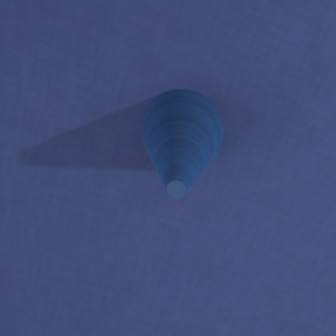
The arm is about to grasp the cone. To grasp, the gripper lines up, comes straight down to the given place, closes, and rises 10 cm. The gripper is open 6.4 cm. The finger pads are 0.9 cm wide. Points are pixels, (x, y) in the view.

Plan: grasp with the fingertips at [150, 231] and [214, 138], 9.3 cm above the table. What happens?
It's held firmly, and lifts cleanly.
